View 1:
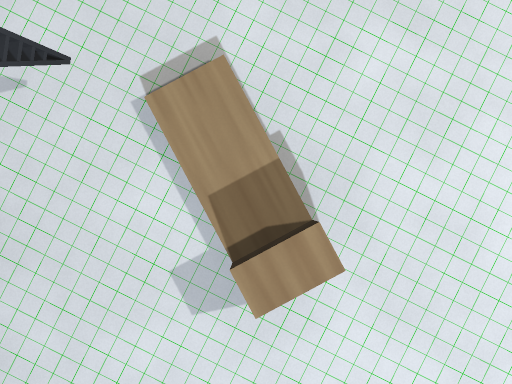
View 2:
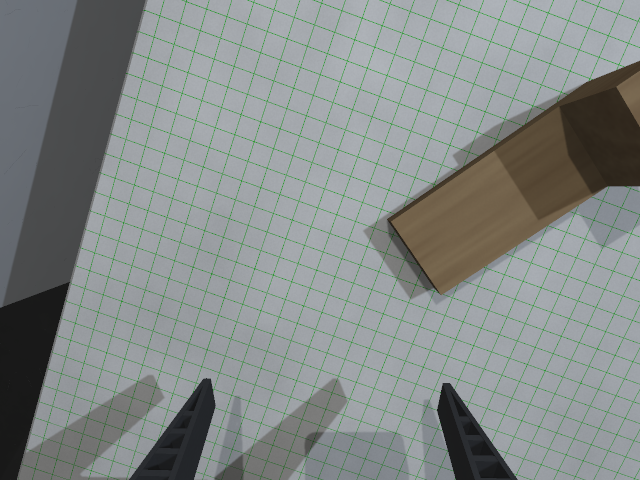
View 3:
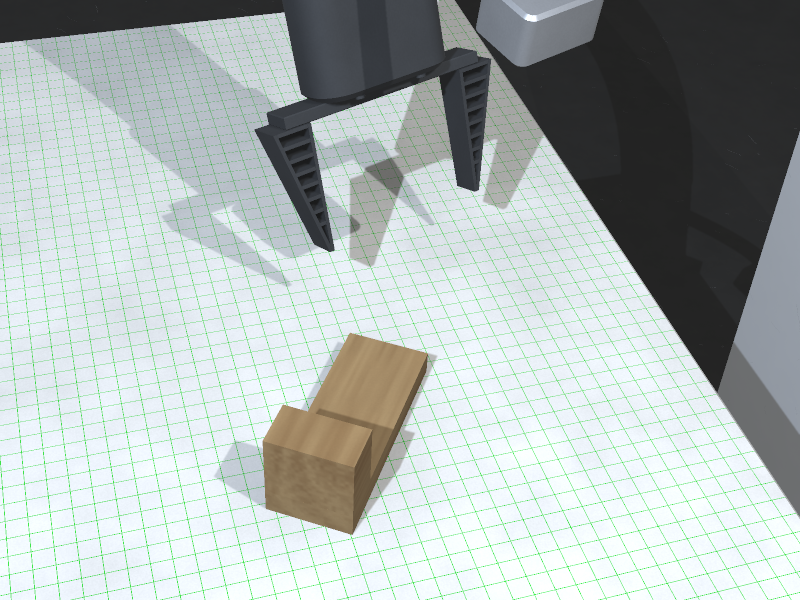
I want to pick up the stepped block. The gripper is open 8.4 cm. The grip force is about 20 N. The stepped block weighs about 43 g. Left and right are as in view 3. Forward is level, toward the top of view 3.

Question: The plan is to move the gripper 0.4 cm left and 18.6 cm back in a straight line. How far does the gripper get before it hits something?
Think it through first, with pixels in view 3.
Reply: Path of the gripper's tip: [398, 216] to [387, 522]
Height above the table: 4.0 cm to 4.0 cm
After 10.3 cm, a finger hits the stepped block at [313, 413].
Answer: About 10.3 cm
